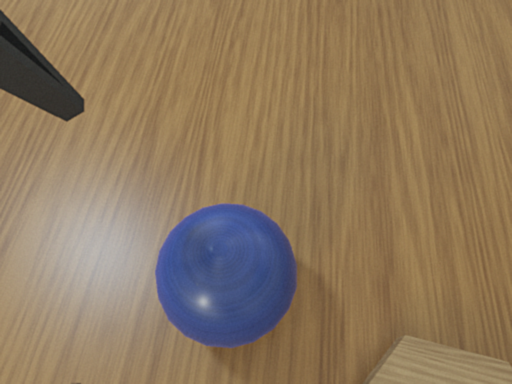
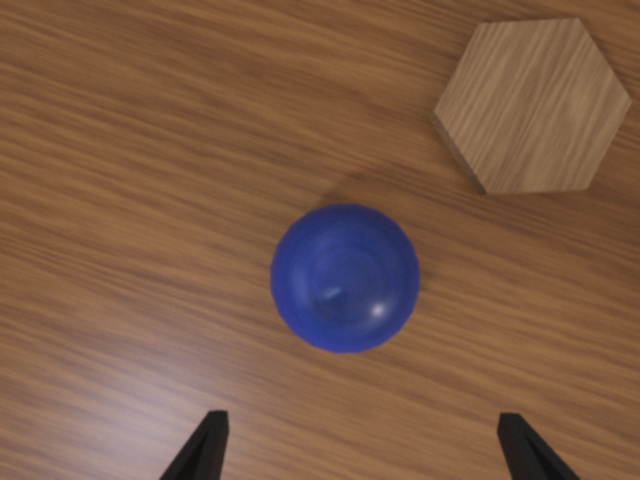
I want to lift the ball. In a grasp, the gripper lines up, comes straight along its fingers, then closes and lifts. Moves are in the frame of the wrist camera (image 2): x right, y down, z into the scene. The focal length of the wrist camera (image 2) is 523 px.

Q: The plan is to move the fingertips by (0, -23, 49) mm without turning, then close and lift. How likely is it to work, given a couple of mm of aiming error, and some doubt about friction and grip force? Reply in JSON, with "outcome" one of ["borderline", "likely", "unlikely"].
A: {"outcome": "unlikely"}

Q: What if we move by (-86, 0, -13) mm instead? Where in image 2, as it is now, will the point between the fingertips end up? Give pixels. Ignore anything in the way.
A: (3, 440)

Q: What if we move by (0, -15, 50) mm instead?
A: (351, 330)

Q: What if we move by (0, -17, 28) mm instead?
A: (355, 335)

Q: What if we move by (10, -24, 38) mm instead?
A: (383, 310)

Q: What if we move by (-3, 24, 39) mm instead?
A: (345, 451)

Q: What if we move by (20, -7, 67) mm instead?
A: (400, 343)
